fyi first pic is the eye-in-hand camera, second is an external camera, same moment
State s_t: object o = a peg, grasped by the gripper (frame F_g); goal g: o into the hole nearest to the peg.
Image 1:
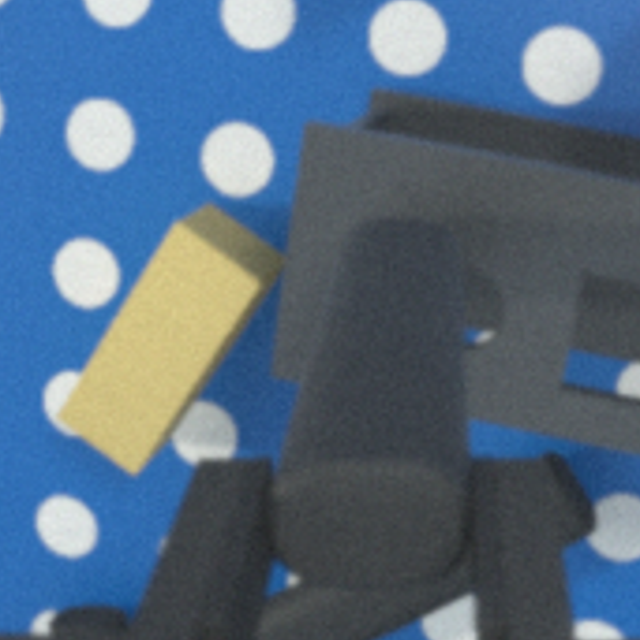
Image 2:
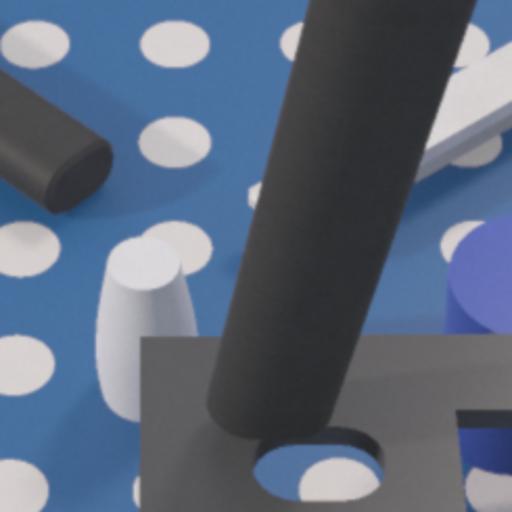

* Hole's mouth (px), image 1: (443, 305)
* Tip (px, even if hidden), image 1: (400, 257)
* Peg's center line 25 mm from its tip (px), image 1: (395, 296)
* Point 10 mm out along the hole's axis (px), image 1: (433, 320)
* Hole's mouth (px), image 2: (319, 463)
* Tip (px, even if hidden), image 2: (268, 409)
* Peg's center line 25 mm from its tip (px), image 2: (299, 306)
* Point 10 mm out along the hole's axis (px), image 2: (322, 424)
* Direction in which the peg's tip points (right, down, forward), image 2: [-0.18, 0.53, 0.83]
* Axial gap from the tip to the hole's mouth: 4 mm
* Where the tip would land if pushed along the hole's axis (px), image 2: (267, 424)
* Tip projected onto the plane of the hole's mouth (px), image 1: (404, 252)

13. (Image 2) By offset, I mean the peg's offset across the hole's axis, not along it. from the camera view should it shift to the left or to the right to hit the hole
to the right

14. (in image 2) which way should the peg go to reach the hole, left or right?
right

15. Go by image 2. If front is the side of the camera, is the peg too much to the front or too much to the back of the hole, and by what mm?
Too much to the back, 8 mm.

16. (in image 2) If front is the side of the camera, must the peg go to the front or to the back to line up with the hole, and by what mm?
To the front, 8 mm.

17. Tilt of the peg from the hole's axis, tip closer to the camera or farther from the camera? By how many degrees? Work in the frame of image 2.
1.0° closer

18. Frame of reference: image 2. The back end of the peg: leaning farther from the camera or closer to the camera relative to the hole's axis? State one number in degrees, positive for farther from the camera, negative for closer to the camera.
1.0

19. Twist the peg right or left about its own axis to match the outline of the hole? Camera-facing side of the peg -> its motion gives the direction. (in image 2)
Left

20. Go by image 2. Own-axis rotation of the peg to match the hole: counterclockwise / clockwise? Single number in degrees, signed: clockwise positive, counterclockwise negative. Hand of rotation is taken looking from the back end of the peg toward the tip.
9.1

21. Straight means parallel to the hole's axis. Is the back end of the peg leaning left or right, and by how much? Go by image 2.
Right, 9.6°

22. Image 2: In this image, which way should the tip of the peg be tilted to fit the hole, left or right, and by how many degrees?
Right, 9.6 degrees

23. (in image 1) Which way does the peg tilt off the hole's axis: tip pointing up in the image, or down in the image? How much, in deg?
1.4° up
